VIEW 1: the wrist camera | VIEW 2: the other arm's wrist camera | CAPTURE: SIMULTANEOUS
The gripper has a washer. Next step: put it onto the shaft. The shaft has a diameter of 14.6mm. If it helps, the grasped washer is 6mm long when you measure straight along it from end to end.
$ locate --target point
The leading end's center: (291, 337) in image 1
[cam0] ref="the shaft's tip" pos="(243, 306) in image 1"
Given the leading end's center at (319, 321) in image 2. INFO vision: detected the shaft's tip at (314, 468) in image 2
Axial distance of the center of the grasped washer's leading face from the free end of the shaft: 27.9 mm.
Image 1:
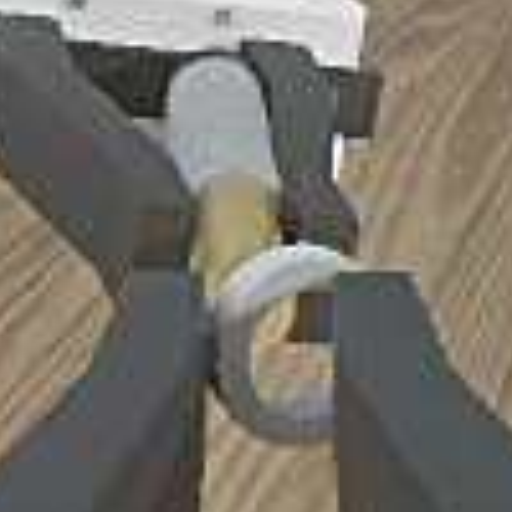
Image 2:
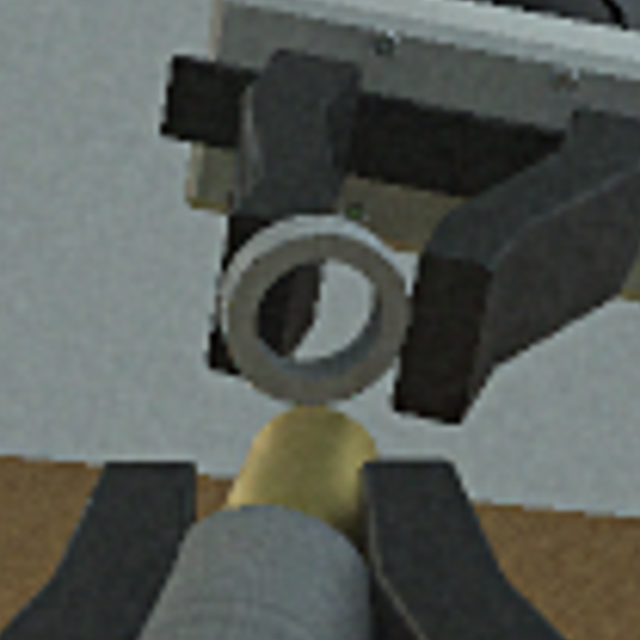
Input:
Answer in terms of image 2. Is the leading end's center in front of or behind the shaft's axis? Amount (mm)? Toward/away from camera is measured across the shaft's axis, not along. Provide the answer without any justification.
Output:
6.5 mm in front
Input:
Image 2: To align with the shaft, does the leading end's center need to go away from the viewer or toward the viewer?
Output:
Away
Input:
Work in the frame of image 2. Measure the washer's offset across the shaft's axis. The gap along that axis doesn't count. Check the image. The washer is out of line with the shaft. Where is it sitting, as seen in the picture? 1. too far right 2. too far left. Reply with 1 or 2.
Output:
2
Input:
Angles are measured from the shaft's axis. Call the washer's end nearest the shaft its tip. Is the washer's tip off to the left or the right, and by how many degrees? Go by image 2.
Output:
The right, 18°
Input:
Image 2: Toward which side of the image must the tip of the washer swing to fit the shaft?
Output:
Left
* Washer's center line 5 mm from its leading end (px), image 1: (307, 350)
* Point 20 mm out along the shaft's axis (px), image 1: (252, 367)
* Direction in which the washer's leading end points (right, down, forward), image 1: [-0.37, -0.14, 0.92]
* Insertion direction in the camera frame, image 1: [-0.06, -0.22, 0.97]
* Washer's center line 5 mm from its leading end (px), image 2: (312, 305)
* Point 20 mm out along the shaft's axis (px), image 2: (336, 405)
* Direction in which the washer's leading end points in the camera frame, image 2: [0.17, 0.33, -0.93]
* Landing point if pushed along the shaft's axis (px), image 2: (286, 397)
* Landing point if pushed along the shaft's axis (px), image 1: (274, 256)
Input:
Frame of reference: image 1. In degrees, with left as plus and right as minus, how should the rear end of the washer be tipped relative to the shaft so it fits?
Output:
+18°
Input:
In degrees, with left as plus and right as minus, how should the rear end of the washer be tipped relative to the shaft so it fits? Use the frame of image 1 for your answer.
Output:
+18°
